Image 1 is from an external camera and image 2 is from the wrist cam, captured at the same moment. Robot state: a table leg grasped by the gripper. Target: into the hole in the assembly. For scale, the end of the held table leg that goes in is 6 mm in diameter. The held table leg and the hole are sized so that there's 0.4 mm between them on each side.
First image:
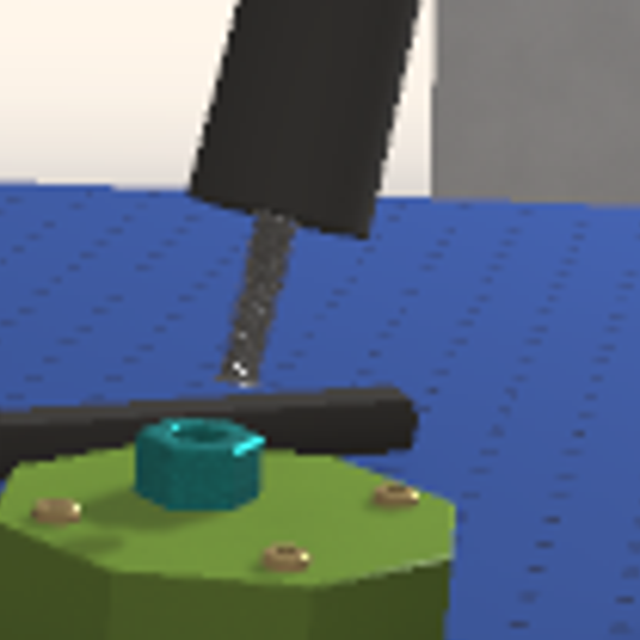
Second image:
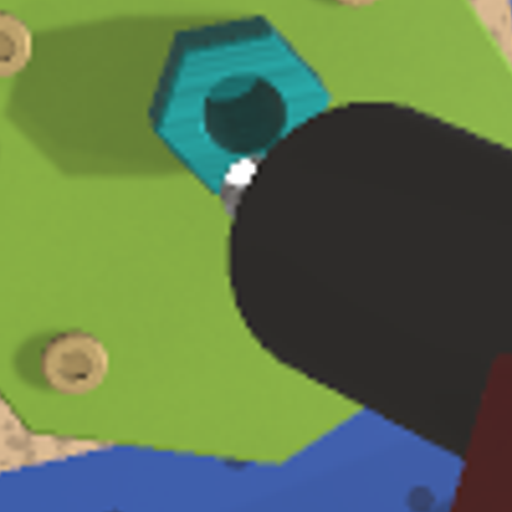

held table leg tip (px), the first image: (237, 384)
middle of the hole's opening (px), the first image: (201, 433)
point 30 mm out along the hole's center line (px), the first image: (219, 191)
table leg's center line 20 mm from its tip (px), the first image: (276, 222)
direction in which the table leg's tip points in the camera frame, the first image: [-0.22, 0.97, -0.07]
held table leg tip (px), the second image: (252, 189)
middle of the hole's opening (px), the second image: (243, 115)
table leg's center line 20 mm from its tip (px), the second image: (359, 240)
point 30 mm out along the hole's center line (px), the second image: (280, 207)
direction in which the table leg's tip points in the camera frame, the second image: [-0.60, -0.20, 0.77]
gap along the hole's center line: 7.2 mm
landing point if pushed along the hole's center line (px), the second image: (244, 168)
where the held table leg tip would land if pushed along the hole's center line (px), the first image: (232, 442)
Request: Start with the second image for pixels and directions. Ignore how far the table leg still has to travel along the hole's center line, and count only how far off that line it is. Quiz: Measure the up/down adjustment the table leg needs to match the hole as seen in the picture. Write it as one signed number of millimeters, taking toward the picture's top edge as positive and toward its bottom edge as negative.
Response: +4.6 mm
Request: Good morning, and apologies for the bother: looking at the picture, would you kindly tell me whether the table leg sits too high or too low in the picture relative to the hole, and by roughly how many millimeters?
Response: Too low, by 4.6 mm
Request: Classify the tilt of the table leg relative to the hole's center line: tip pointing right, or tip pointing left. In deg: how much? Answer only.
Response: 18° left
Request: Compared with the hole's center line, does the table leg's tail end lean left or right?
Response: right
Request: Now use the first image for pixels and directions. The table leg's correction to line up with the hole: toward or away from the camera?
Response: Away
